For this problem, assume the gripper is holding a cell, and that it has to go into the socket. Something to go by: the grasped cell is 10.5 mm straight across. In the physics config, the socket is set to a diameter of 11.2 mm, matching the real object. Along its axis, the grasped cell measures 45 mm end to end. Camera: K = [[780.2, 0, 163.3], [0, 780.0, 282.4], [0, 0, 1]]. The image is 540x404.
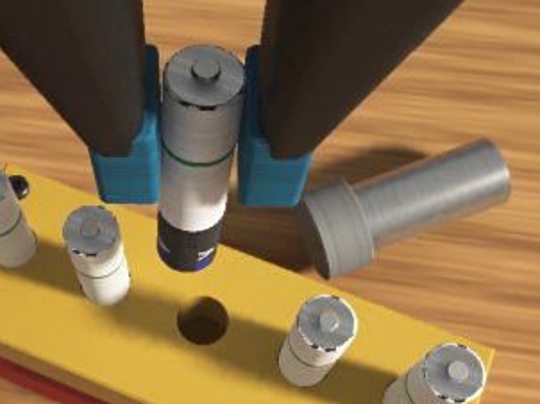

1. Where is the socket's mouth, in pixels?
(202, 320)

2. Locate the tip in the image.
(186, 246)

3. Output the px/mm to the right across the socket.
4.7

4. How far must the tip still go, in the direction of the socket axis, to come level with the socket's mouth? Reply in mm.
34.7 mm

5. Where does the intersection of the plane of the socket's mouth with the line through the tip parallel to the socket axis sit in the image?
(186, 307)

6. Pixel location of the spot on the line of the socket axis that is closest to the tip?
(206, 262)

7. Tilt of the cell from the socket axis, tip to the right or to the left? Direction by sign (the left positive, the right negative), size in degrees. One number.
+3

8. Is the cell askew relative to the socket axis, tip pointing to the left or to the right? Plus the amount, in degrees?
3 deg left

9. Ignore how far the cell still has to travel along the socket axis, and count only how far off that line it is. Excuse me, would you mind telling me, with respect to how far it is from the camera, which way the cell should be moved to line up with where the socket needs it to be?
Nearer the camera

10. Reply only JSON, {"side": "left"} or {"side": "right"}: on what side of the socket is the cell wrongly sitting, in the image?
{"side": "left"}

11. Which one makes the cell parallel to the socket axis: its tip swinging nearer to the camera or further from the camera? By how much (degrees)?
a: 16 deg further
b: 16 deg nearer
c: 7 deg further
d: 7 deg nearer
c
